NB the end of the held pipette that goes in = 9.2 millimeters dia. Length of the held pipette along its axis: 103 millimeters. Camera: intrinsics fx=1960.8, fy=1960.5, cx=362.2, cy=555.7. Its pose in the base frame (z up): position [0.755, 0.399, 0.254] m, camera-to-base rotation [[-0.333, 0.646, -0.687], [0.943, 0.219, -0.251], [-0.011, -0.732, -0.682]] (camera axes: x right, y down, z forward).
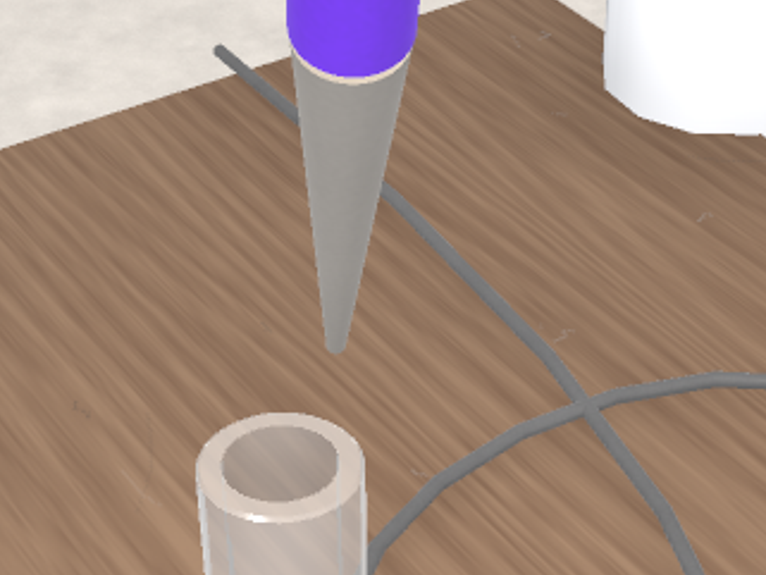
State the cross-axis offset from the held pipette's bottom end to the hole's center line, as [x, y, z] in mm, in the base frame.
[10.3, -2.0, 0.0]
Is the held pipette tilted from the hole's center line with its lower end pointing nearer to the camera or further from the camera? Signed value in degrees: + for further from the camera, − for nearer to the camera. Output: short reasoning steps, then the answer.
If it were straight, the held pipette would be seen about 53° from end-on
It's seen about 31° from end-on
Its back end leans 53 - 31 = 22° nearer to the camera, so its lower end points further from the camera
=> 22
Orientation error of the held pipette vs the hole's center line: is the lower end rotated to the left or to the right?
Left
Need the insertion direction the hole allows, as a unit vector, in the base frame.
[0.00, 0.00, -1.00]
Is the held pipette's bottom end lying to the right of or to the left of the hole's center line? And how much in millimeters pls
5.7 mm right
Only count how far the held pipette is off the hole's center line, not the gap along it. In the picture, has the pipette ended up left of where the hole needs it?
No
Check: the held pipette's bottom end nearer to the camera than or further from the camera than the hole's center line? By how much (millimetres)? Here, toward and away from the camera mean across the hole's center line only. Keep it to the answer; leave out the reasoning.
8.8 mm further
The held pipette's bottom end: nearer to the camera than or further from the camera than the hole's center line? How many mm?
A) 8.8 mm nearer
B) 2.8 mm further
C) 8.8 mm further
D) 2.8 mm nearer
C
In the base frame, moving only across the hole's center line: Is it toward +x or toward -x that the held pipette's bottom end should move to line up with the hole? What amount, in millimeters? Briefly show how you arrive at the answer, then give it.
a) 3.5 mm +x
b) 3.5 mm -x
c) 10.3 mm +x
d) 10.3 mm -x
Move to the right ≈ -5.7 mm, along [-0.37, 0.93, 0.00]
Move further from the camera ≈ -8.8 mm, along [-0.93, -0.37, 0.00]
x: -5.7 × -0.37 + -8.8 × -0.93 = 10.3 mm
=> c
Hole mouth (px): (280, 463)
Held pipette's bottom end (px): (335, 345)
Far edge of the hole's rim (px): (279, 425)
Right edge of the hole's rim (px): (339, 460)
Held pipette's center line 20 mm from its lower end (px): (341, 225)
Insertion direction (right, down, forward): [0.01, 0.73, 0.68]
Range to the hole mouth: 18.4 cm
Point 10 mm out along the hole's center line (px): (275, 378)
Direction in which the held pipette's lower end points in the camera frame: [-0.04, 0.41, 0.91]
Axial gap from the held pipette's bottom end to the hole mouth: 6.8 mm
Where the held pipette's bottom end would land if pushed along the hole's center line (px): (337, 402)
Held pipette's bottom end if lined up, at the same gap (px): (277, 405)
